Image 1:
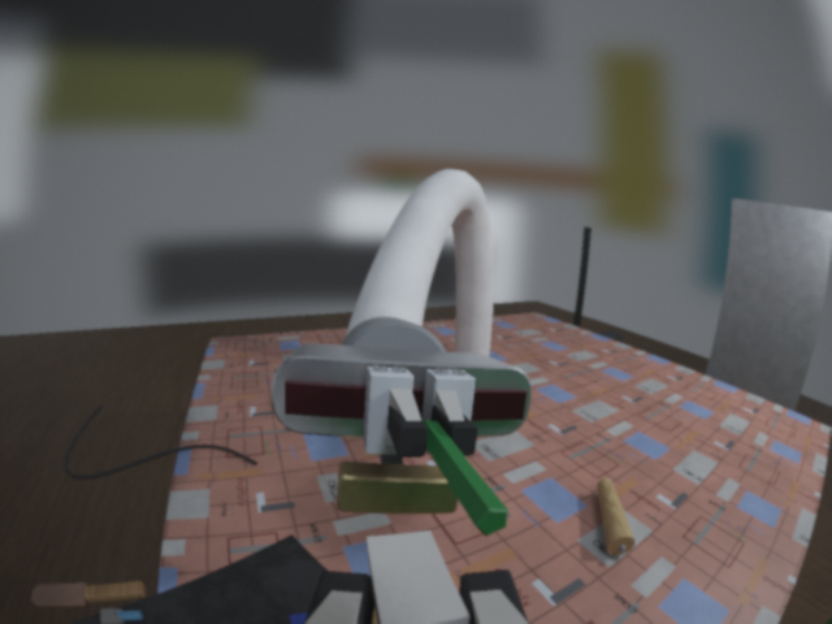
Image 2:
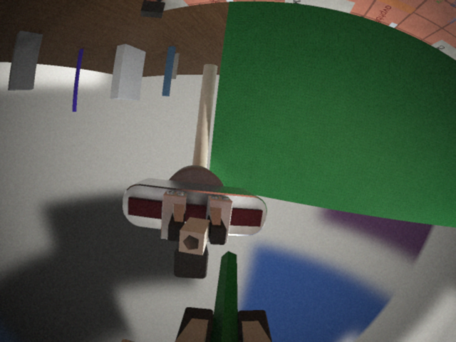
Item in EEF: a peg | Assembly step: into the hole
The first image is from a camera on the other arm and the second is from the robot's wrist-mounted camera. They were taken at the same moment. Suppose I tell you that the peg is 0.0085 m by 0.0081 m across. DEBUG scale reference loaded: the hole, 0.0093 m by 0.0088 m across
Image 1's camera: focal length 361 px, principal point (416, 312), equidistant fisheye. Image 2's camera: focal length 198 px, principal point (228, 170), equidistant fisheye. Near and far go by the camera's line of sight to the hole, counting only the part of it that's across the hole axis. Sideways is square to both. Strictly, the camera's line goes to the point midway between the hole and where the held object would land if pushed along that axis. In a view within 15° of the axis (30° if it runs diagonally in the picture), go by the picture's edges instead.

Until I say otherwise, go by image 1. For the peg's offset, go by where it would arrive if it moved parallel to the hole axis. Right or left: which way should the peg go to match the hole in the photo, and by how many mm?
Left, 22 mm
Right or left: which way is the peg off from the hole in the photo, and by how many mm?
Right, 22 mm
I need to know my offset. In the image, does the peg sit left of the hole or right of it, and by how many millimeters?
Right of it, 22 mm
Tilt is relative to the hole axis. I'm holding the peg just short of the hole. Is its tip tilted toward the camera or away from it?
Away from the camera.
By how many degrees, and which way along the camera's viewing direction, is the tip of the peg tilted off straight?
2° away from the camera
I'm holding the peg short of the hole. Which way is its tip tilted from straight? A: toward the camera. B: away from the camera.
B
